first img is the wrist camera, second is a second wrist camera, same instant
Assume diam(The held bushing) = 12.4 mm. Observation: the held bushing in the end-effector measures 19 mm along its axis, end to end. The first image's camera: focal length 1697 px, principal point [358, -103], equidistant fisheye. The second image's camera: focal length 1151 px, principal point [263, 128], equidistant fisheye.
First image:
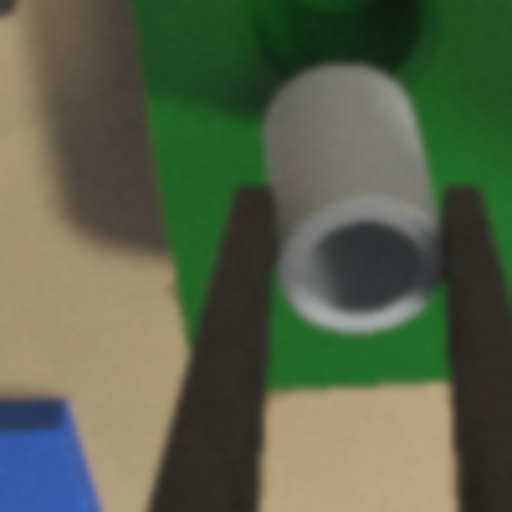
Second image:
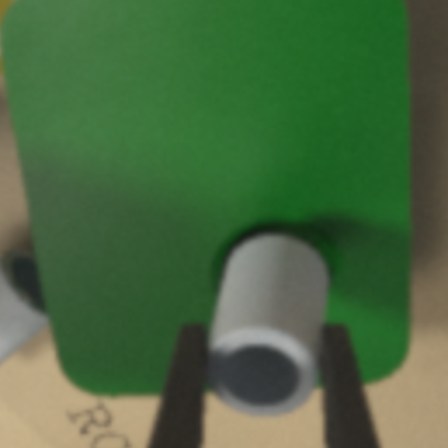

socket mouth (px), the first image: [336, 29]
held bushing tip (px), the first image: [339, 129]
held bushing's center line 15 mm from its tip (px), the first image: [357, 236]
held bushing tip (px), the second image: [277, 279]
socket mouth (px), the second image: [278, 275]
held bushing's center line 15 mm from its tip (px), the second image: [264, 353]
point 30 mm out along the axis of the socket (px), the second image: [281, 424]
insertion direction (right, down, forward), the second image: [0.00, -0.43, 0.90]
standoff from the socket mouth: 8.3 mm
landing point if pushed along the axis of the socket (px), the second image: [276, 244]
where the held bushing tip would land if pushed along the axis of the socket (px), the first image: [340, 77]

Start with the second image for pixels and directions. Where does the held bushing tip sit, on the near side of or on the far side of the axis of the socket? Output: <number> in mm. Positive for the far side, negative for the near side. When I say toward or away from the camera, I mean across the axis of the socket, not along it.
-4.8

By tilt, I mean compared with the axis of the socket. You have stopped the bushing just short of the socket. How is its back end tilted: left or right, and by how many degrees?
Left, 6°

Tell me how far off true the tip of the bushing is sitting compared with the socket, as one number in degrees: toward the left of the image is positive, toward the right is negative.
-6°

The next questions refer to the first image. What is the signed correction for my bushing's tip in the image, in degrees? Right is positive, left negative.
6°
